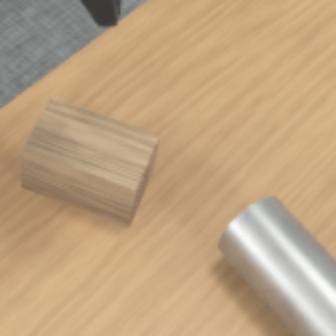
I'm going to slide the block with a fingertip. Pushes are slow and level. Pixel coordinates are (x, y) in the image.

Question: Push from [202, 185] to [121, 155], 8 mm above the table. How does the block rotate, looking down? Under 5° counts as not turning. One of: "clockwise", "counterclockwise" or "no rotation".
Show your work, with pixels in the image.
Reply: In the image, it goes mostly left.
The center of mass is at [89, 161]. Projected to the push's height, it's at [88, 171].
The push's line passes above the center of mass.
Pushing left, above the center of mass, turns it counterclockwise.
Answer: counterclockwise
